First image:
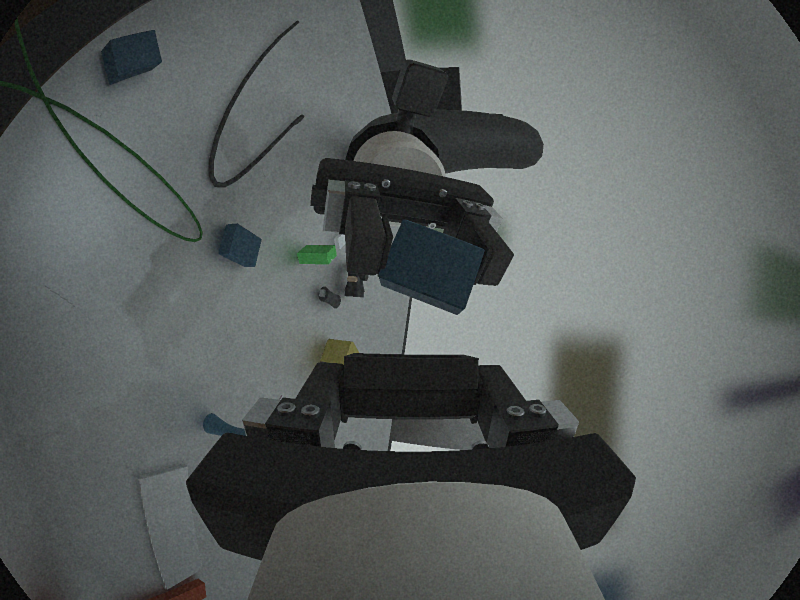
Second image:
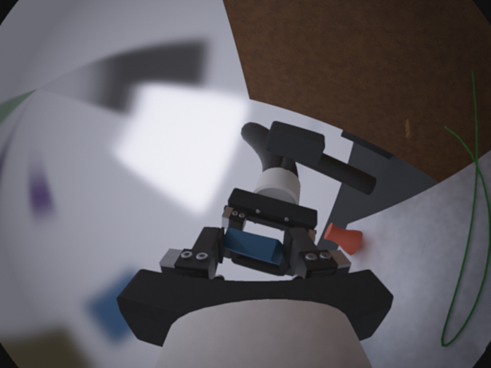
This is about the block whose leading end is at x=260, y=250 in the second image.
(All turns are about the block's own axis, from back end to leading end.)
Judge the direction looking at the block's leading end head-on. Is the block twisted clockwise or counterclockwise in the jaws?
counterclockwise
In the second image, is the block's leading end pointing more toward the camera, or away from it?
away
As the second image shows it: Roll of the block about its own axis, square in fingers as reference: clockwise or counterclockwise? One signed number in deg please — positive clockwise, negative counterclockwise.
18
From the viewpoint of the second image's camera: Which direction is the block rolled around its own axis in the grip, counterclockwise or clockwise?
clockwise
